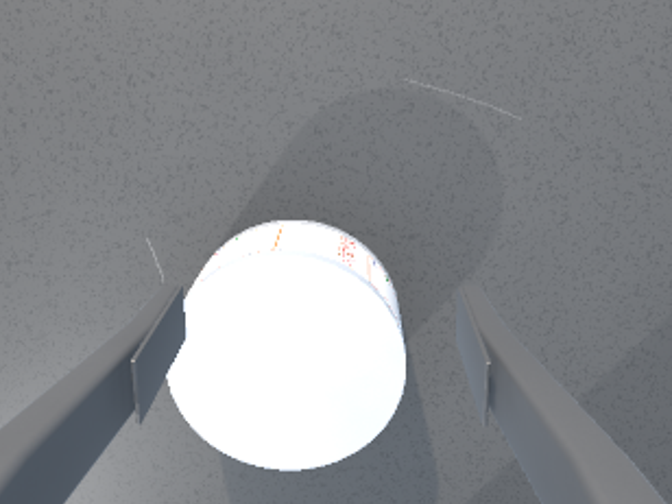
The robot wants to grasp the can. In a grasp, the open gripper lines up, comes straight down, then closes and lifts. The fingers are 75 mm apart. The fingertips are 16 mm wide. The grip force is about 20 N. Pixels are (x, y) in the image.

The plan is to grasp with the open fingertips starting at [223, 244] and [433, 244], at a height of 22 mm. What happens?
A finger hits the can on the way in.
